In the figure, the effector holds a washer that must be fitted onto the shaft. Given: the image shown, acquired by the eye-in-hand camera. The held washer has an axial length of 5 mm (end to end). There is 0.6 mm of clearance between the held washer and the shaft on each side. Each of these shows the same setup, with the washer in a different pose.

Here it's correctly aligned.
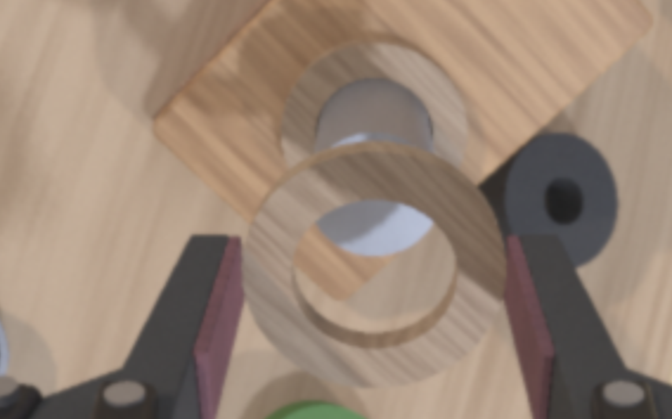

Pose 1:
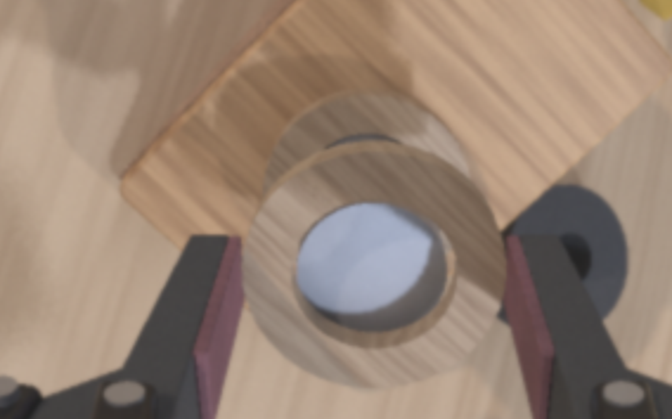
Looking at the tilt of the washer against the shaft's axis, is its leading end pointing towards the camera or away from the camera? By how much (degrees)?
1° towards

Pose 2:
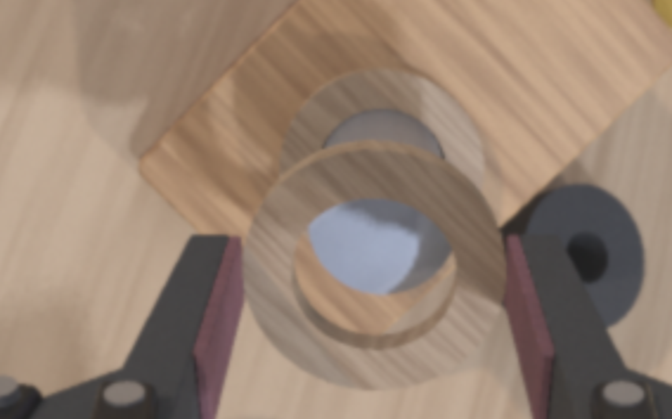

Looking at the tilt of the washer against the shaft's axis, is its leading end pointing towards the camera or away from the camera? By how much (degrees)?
5° towards
